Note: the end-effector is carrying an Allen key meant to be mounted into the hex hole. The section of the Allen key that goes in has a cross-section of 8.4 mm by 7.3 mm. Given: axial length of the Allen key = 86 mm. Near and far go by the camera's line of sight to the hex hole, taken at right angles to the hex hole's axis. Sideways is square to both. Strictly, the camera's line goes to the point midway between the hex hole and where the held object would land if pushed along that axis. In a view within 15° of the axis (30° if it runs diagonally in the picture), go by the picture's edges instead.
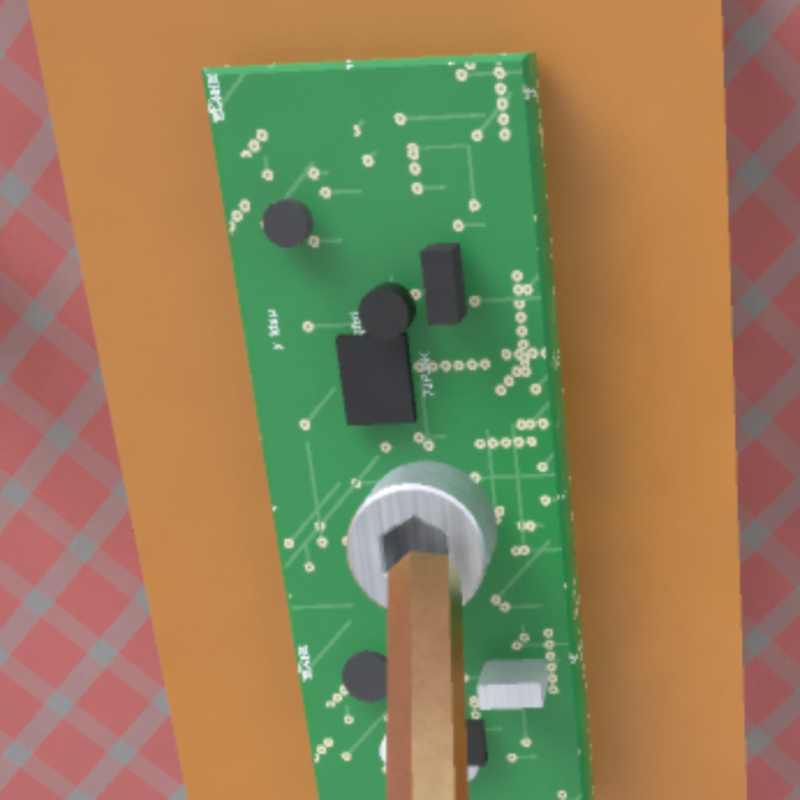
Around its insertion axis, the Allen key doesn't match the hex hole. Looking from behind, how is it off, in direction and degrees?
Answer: Counter-clockwise by 13°
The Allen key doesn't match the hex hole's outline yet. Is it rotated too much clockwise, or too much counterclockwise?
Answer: It's rotated too much counterclockwise.
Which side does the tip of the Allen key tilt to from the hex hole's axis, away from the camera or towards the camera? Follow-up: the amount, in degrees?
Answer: towards, 21 degrees
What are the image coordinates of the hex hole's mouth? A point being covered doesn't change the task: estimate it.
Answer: x=415, y=554
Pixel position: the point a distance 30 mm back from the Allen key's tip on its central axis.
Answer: x=427, y=781
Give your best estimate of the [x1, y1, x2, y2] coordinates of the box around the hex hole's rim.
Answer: [382, 520, 449, 587]
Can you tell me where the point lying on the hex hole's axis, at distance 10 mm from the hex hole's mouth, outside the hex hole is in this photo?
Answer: x=401, y=581
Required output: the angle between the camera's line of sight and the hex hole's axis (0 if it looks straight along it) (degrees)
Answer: 20 degrees
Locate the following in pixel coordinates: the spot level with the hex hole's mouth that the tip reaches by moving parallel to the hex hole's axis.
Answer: x=430, y=561
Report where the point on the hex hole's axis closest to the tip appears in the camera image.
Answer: x=410, y=564
